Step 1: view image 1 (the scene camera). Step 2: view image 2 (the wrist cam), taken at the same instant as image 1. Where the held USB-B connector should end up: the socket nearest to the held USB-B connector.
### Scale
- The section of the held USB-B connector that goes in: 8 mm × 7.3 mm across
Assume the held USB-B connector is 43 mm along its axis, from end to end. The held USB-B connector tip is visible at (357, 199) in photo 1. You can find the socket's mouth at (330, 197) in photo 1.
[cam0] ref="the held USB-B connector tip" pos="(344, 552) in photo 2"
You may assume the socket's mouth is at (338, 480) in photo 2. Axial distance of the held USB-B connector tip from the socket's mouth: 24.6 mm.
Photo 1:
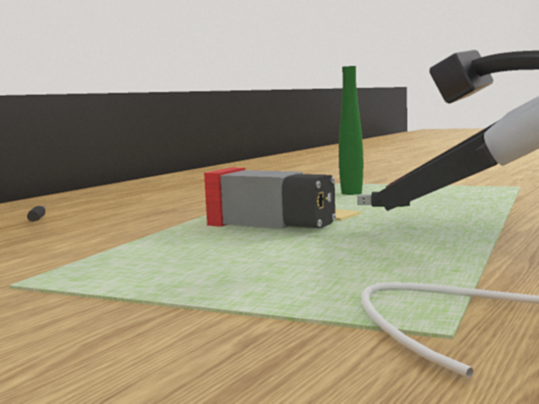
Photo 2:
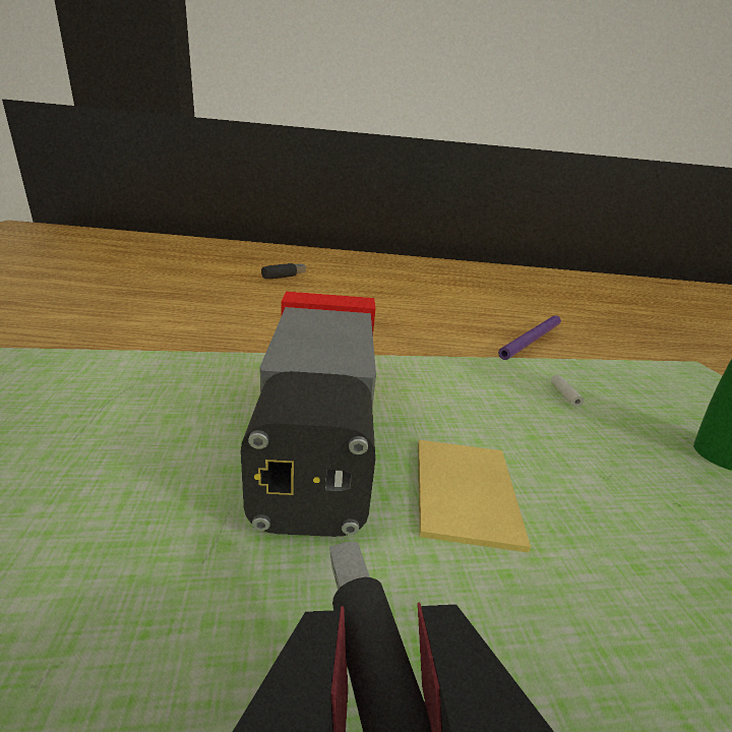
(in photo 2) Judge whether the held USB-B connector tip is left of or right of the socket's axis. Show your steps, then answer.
Tip at (344, 552), socket at (338, 480)
Gap along the axis ≈ 24.6 mm
Pushed straight in, it lands at (346, 484)
Its miss has a component of 7.9 px right
Scale that way ≈ 3.3 px/mm
Offset = 7.9 / 3.3 = 2.4 mm
Answer: Right
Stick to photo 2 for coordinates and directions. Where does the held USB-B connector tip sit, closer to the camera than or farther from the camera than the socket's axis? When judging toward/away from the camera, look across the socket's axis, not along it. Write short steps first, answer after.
Photo 2: tip at (344, 552), socket at (338, 480)
Photo 1: tip at (357, 199), socket at (330, 197)
Let g be the gap along the axis, d the offset away from photo 2's camera, and s the offset to the right in photo 2
s ≈ 2.4 mm
In photo 2 it looks 17.5 mm out along the axis: 0.67 g + 0.74 d - 0.01 s = 17.5
In photo 1 it looks 0.8 mm across the axis (down is positive): 0.98 d - 0.2 s = 0.8
Solving: g = 24.7 mm, d = 1.3 mm
Answer: Farther
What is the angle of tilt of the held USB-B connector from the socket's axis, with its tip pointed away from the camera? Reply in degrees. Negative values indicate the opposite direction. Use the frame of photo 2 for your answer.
0
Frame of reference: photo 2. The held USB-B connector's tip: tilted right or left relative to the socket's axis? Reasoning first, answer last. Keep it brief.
Tip at (344, 552)
30 mm back along its center line: (382, 679)
If it were straight, that would be at (340, 685)
The difference has a component of 41.9 px right
At about 5.19 px/mm, that's 41.9 / 5.19 = 8.1 mm
Its back end leans asin(8.1 / 30) = 16° that way, so its tip points left
Answer: Left
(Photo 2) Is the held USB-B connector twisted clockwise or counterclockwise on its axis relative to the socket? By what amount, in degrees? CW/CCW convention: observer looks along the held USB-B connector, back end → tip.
Counterclockwise, 8 degrees
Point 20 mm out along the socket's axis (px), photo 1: (351, 198)
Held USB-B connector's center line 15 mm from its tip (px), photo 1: (375, 199)
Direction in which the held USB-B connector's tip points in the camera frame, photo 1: [-0.96, 0.00, 0.27]
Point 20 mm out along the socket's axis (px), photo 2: (335, 534)
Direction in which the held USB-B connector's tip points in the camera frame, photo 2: [-0.28, -0.45, 0.85]
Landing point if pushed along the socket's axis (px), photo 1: (331, 198)
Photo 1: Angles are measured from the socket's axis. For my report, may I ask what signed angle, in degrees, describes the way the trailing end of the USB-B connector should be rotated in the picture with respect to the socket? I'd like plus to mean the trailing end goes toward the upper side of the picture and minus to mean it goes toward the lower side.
-3°
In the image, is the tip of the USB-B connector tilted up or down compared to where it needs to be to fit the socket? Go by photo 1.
down
